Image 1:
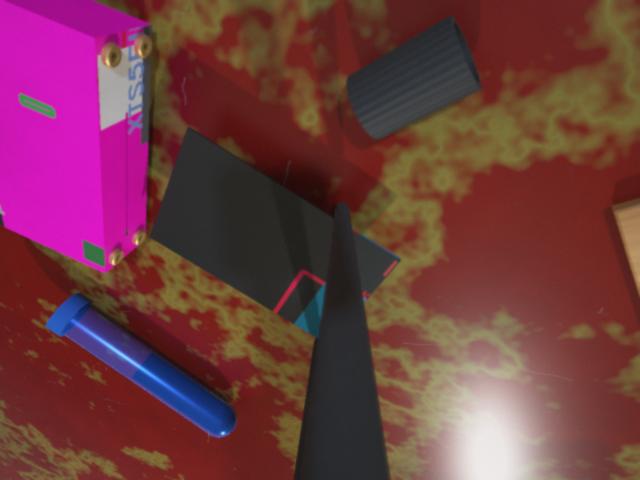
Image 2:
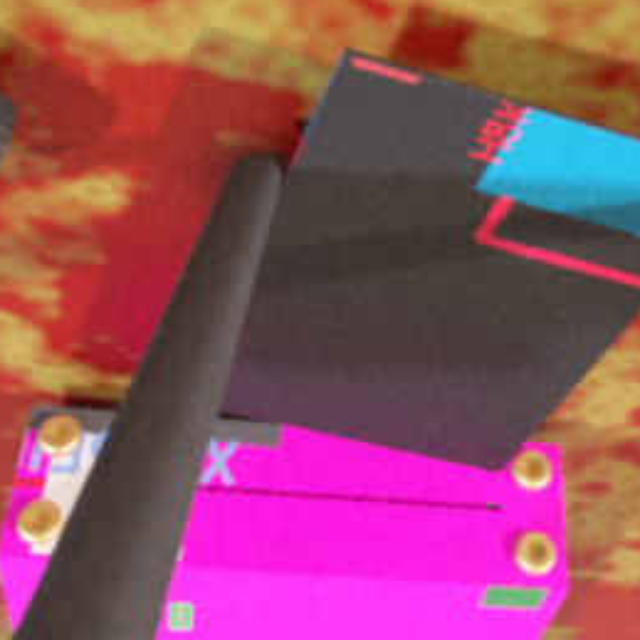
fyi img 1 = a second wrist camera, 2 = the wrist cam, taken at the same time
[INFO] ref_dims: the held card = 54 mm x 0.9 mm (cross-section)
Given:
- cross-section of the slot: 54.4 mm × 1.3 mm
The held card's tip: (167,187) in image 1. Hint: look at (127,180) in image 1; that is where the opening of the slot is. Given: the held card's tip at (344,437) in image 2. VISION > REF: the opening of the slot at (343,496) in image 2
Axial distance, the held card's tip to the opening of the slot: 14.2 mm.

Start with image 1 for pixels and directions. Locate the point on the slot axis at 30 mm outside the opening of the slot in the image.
(199,211)
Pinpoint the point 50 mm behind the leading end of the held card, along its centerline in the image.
(281,256)
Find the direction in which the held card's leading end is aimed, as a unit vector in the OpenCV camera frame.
[-0.85, -0.52, -0.06]
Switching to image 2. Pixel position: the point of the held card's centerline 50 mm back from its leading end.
(453,274)
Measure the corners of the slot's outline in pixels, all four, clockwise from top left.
(186,482), (495,503), (495,510), (185,489)
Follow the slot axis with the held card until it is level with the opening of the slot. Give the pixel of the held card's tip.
(335,474)
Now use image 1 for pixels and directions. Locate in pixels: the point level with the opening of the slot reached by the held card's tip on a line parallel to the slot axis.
(133,172)
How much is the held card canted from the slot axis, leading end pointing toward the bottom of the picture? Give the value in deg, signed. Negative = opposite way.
-8
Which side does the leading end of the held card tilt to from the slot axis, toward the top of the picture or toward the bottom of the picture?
up
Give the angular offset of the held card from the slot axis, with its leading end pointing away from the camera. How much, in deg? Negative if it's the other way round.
-8
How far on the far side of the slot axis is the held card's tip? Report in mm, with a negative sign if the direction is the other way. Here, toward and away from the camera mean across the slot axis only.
2
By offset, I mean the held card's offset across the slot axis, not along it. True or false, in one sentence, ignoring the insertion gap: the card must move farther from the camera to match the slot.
False, it must not move farther from the camera.
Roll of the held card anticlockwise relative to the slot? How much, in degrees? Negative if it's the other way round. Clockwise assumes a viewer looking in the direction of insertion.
-3
